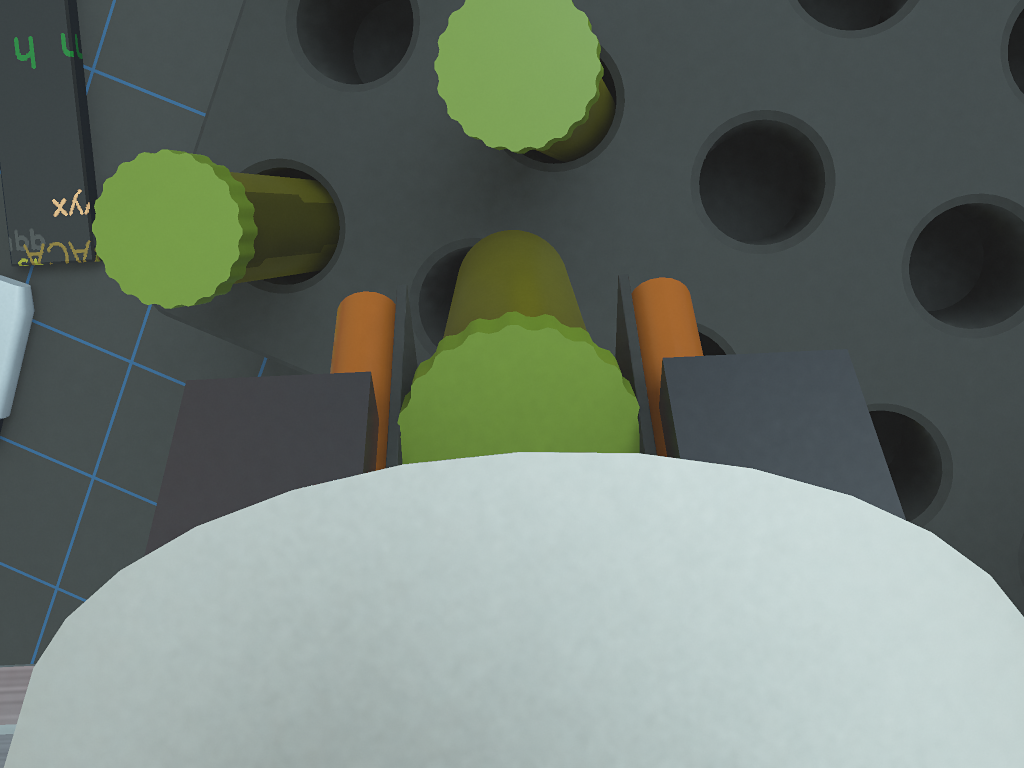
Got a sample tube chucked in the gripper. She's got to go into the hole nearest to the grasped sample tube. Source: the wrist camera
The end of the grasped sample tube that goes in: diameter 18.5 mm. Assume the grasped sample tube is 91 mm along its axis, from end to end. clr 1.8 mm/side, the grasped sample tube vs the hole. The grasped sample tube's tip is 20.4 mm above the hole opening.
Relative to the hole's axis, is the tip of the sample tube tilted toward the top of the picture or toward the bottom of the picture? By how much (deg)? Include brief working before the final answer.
Tip at [512, 284]
50 mm back along its center line: [515, 350]
If it were straight, that would be at [457, 307]
The difference has a component of 42.8 px toward the bottom of the picture
At about 7.92 px/mm, that's 42.8 / 7.92 = 5.4 mm
Its rear end leans asin(5.4 / 50) = 6° that way, so its tip points toward the top of the picture
=> Up, 6°
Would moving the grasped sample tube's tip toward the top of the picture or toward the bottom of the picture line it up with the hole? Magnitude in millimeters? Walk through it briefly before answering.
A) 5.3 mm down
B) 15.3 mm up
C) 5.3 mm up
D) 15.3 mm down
Tip at [512, 284], hole at [475, 306]
Gap along the axis ≈ 20.4 mm
Pushed straight in, it lands at [528, 278]
Its miss has a component of 28.6 px toward the top of the picture
Scale that way ≈ 5.41 px/mm
Offset = 28.6 / 5.41 = 5.3 mm
=> A
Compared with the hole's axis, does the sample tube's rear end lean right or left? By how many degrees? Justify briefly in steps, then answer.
Tip at [512, 284]
50 mm back along its center line: [515, 350]
If it were straight, that would be at [457, 307]
The difference has a component of 56.9 px right
At about 7.85 px/mm, that's 56.9 / 7.85 = 7.2 mm
Its rear end leans asin(7.2 / 50) = 8° that way, so its tip points left
=> Right, 8°
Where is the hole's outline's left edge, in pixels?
[416, 305]
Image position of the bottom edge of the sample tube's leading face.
[512, 333]
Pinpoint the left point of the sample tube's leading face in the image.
[463, 285]
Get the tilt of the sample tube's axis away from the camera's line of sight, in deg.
10°
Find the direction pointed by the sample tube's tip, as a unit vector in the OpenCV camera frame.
[-0.01, -0.25, 0.97]
